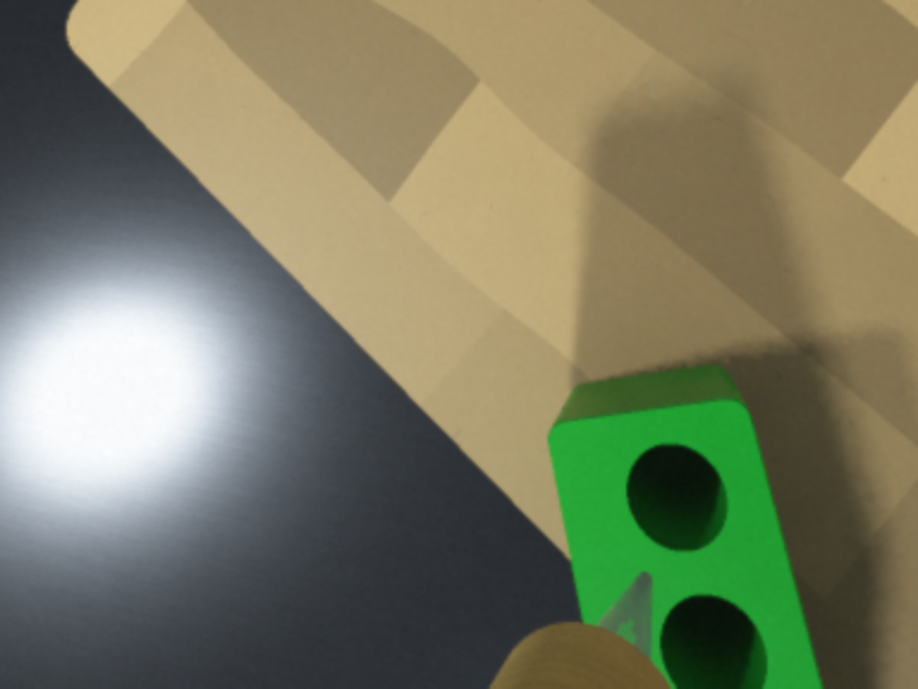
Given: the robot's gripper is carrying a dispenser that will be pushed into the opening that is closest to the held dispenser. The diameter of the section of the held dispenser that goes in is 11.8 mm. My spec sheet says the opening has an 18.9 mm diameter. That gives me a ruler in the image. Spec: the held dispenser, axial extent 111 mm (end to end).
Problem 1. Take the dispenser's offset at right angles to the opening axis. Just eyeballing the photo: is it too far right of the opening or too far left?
It's too far left.

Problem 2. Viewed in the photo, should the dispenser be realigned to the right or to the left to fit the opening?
Right

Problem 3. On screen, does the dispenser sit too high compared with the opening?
No

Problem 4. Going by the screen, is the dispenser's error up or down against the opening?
The error is down on the screen.

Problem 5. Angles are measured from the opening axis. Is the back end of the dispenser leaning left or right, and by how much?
Left, 6°

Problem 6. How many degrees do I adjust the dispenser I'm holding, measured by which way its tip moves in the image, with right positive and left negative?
-6°
